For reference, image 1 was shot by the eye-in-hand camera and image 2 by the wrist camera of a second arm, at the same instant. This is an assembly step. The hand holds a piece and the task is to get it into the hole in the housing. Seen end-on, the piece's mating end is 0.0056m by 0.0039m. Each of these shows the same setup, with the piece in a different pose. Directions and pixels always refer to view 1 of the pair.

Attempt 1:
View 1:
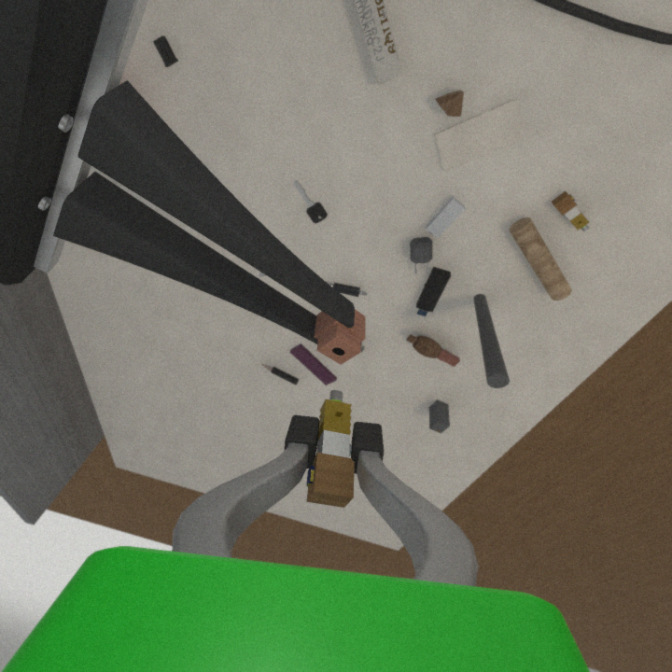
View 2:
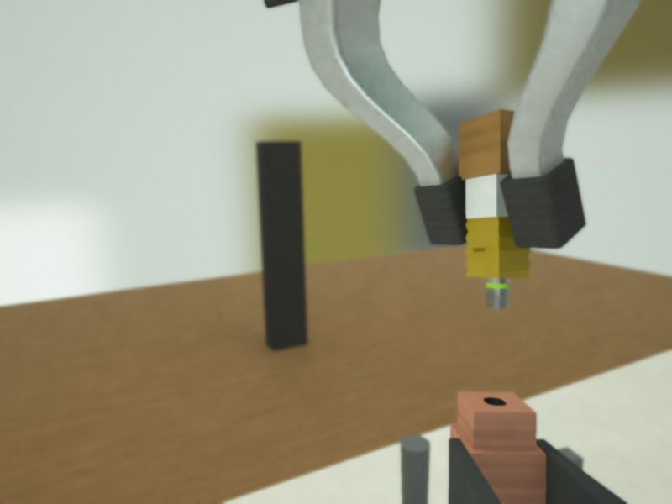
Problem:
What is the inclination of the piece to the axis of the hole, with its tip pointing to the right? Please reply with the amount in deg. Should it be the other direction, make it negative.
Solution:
-0.1
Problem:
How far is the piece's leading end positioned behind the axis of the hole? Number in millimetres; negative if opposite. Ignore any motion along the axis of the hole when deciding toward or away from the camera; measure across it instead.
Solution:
+1.3
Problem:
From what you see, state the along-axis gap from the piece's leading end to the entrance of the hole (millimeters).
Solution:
21.8 mm

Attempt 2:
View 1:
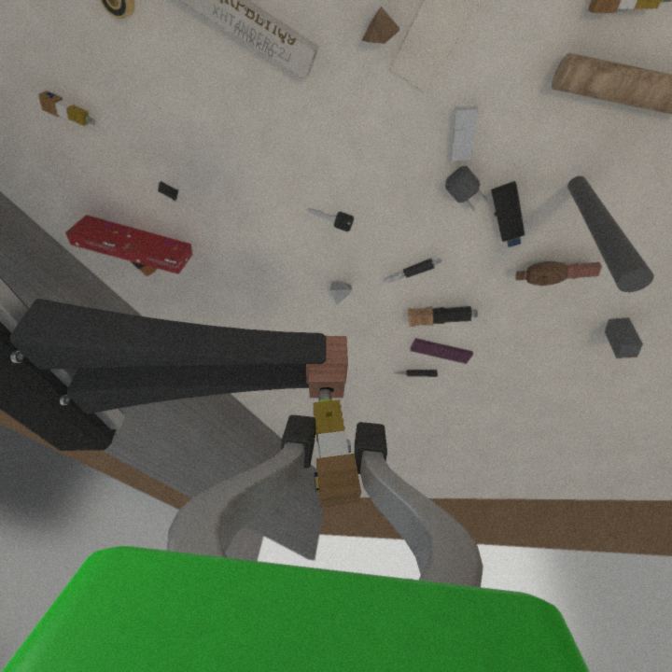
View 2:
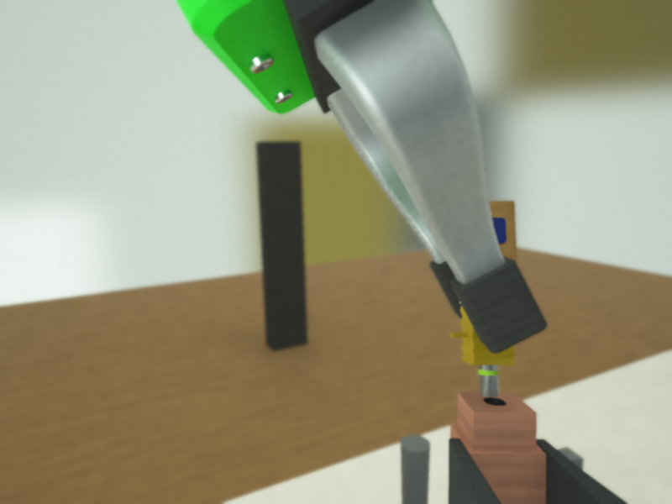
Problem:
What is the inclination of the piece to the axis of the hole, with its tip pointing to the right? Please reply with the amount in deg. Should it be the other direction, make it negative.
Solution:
-7.5
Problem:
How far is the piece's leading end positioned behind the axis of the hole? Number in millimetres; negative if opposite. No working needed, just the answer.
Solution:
-1.7
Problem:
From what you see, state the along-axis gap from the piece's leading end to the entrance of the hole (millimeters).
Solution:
1.8 mm
